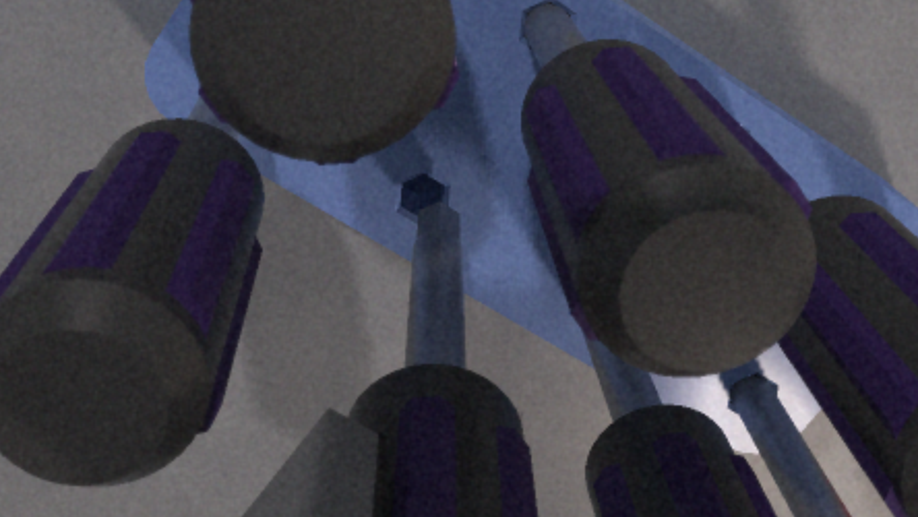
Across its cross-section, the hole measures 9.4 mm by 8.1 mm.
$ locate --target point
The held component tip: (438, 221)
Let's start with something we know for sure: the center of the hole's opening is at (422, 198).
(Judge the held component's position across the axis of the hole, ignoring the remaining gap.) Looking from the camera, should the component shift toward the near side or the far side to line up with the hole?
Near side
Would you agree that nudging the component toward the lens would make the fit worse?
No
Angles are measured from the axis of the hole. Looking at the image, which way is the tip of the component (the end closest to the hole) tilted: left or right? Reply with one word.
right
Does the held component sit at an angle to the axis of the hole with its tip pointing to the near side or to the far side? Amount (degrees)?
Near side, 1 degree
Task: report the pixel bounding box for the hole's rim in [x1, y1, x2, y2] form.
[400, 176, 444, 219]
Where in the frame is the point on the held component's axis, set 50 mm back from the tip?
(434, 424)
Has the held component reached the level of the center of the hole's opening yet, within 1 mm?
No
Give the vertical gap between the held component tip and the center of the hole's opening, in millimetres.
6 mm
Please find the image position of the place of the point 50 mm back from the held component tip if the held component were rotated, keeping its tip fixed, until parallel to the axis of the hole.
(459, 417)
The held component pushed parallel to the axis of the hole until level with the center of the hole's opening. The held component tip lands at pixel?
(436, 205)
